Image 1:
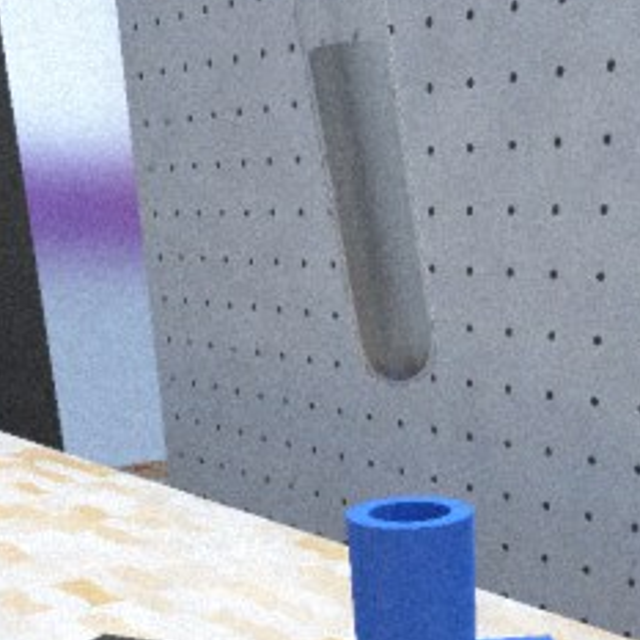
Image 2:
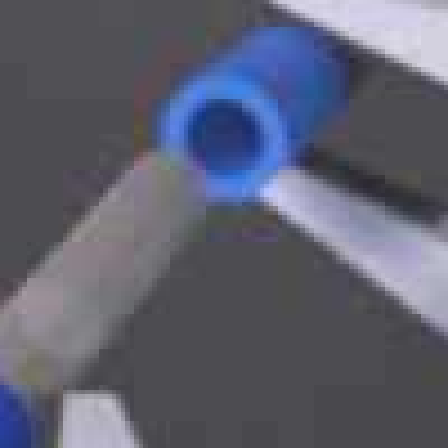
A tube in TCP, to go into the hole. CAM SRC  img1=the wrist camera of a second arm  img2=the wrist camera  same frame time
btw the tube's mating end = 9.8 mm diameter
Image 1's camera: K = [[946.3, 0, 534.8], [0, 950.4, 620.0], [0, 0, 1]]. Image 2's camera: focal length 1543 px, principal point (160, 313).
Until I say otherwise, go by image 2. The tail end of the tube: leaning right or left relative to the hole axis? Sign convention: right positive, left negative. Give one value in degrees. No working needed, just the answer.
-1
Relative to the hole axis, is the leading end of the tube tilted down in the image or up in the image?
up
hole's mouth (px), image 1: (409, 511)
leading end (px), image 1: (404, 386)
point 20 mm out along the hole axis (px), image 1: (401, 348)
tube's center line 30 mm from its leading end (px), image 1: (356, 109)
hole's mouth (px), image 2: (223, 139)
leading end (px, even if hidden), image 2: (183, 175)
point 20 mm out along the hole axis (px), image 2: (170, 187)
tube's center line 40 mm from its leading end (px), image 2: (40, 344)
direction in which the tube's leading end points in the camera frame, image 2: [0.35, -0.48, 0.81]
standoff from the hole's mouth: 15.6 mm
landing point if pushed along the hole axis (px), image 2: (224, 138)
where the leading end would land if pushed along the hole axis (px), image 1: (410, 511)
